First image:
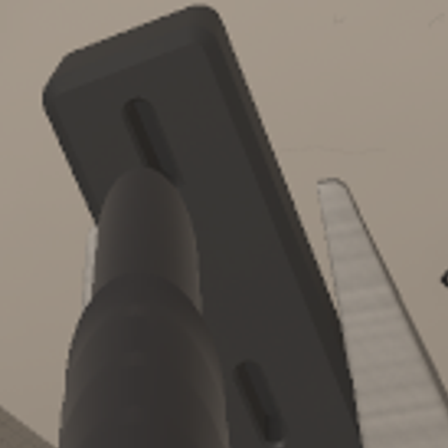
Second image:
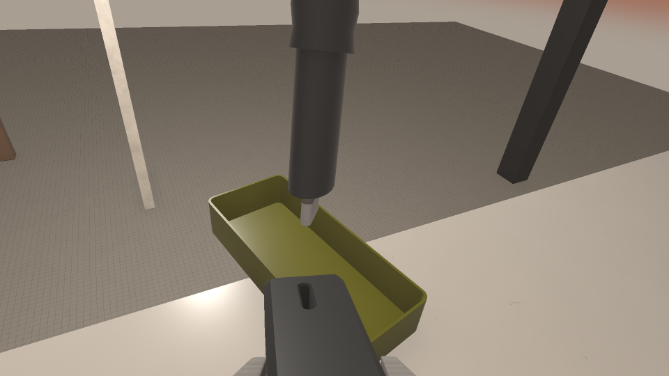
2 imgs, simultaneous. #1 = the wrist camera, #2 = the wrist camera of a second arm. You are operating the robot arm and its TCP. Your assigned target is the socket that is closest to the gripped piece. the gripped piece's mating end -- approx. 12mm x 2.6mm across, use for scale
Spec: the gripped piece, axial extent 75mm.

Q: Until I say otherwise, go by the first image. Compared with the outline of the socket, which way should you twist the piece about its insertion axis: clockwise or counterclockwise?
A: Twist it counterclockwise.
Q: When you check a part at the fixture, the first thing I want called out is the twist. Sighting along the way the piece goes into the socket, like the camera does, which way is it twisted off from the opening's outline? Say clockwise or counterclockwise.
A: clockwise
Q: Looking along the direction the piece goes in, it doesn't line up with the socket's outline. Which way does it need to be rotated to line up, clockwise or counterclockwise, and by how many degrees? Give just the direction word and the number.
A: counterclockwise 19.0
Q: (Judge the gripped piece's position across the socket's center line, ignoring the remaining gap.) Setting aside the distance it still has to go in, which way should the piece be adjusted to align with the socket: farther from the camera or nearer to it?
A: Nearer
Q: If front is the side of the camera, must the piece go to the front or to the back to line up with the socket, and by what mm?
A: To the front, 2.3 mm.
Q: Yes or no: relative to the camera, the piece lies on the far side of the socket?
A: Yes
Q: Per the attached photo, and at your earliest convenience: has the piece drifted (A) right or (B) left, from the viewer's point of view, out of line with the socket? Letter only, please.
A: A
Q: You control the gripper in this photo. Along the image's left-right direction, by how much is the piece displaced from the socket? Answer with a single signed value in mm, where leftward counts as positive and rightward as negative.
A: -1.7 mm
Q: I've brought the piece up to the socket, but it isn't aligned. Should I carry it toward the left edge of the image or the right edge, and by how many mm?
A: The left edge, 1.7 mm
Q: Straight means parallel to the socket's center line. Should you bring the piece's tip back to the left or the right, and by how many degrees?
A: The right, 4.9°
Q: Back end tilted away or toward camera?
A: away
